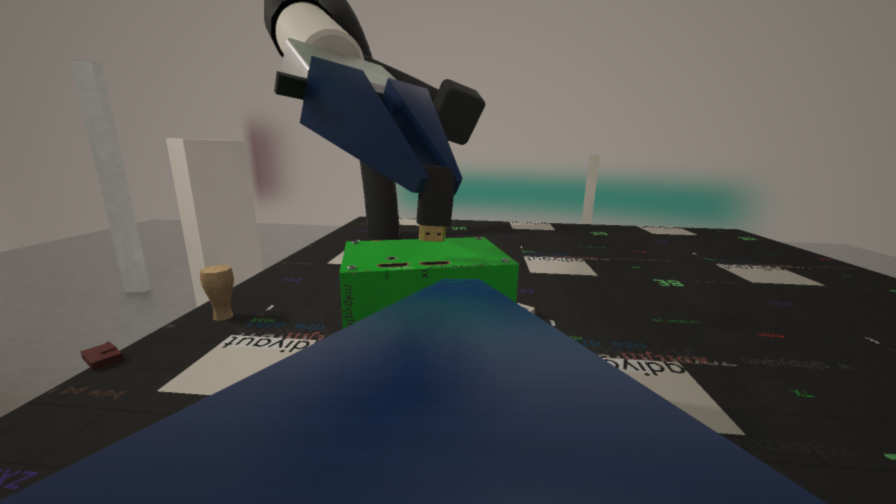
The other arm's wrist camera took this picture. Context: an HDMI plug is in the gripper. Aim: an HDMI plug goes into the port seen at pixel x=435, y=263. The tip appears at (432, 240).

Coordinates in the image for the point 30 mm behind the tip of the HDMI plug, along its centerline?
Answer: (436, 184)
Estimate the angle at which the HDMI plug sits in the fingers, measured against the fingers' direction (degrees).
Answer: 64°
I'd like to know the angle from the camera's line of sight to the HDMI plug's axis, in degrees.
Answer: 76°
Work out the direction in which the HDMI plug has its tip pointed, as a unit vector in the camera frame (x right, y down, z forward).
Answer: [-0.10, 0.96, 0.26]
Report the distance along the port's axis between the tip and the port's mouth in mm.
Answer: 9.5 mm
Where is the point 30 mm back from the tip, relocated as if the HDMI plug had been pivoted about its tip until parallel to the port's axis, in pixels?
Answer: (432, 184)
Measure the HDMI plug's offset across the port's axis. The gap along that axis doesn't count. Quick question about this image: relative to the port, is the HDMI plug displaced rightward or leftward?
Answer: It's displaced leftward.
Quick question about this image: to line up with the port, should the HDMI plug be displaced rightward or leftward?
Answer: It should be displaced rightward.
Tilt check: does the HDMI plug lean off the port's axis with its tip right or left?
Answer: left
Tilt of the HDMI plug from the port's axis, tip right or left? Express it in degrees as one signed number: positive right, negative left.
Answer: -4
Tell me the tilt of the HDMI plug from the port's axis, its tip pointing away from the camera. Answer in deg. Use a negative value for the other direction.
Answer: 0
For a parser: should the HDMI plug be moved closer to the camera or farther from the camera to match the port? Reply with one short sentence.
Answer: It should be moved closer to the camera.
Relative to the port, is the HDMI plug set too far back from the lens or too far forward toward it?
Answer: Too far back from the lens, 10.2 mm.
